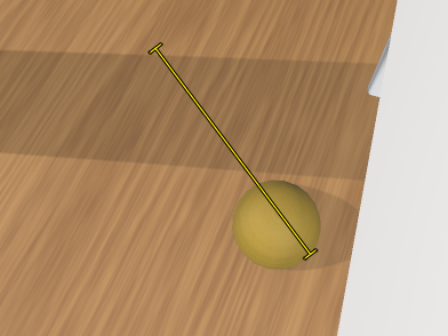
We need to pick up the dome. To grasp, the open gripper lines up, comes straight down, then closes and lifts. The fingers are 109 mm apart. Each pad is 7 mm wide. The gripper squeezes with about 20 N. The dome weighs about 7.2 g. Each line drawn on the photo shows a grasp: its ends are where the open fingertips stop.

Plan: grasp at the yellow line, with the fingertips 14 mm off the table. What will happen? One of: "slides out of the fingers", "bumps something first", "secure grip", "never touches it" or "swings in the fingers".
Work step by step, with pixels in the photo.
Open fingertips: (155, 48) and (310, 254)
Way in: clear.
The fingers overlap it by 3 mm from their tips.
They meet a corner or a slope.
That's too steep for friction to hold.
Answer: slides out of the fingers
